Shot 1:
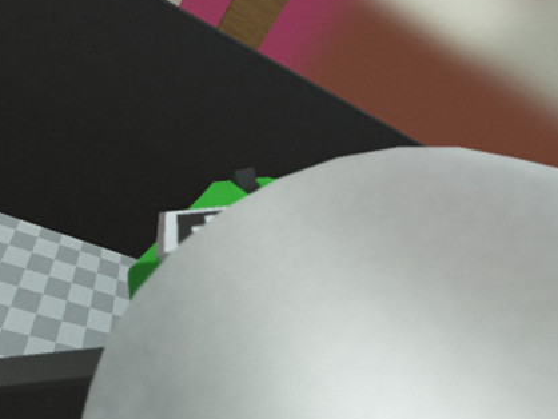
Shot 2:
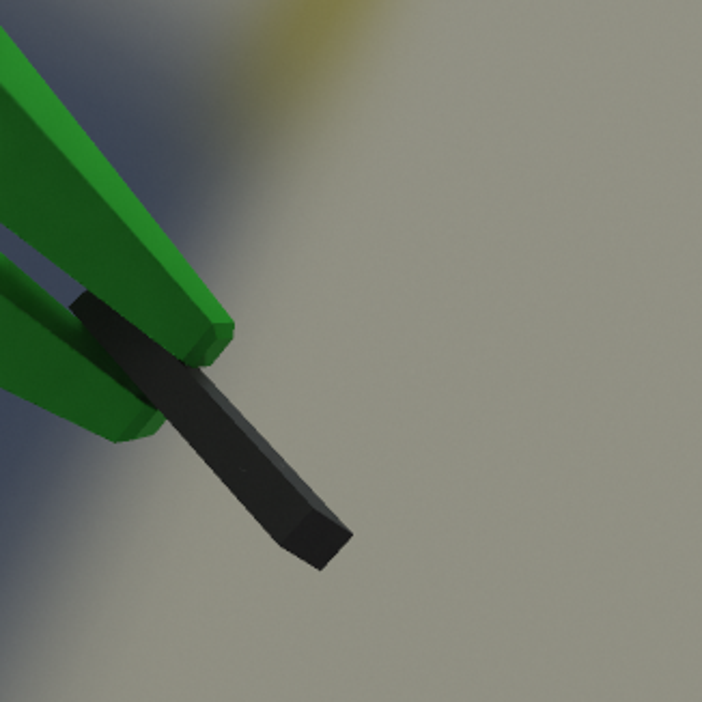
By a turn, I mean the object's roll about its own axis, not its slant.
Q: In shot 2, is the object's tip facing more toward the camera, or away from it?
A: toward
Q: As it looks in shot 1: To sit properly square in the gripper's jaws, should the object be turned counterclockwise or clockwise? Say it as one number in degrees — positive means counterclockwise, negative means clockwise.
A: -7.2
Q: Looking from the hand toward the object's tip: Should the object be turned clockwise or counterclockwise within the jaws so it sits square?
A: clockwise
